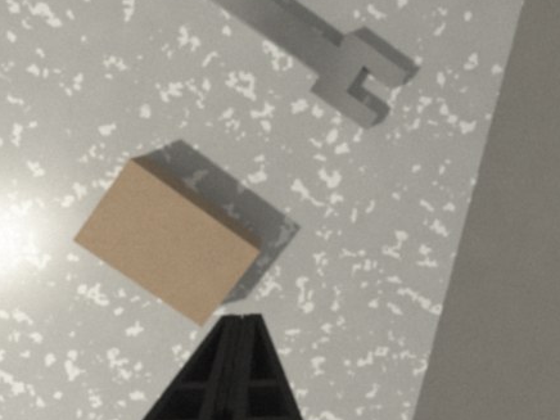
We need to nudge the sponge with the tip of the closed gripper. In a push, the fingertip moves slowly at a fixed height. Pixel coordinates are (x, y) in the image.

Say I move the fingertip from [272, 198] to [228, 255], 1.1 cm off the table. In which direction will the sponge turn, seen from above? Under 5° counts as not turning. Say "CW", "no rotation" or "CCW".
CW
